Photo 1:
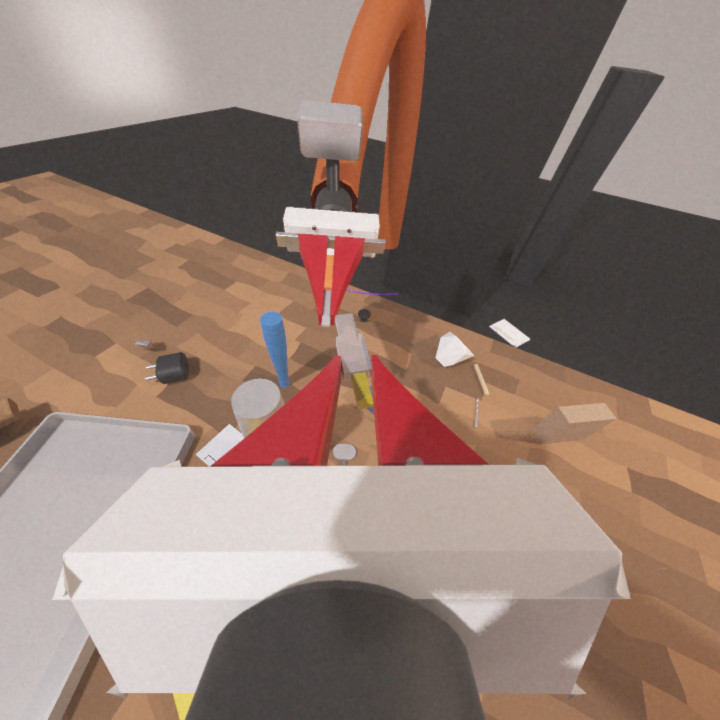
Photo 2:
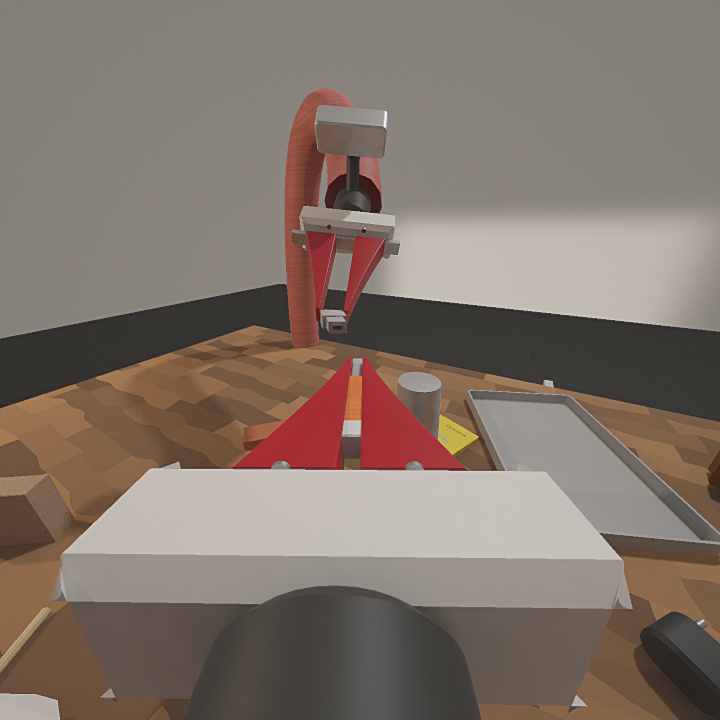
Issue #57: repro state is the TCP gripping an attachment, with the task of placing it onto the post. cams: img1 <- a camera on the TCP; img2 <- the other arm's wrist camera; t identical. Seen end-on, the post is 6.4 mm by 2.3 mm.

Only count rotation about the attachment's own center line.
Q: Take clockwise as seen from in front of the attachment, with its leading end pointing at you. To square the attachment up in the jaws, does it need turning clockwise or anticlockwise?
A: Clockwise
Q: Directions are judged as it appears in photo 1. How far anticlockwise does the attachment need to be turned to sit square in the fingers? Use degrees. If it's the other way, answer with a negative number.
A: 5
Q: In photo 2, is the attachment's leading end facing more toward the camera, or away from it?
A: Toward
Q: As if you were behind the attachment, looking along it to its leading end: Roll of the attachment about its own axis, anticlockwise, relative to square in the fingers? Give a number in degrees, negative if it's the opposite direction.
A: -5
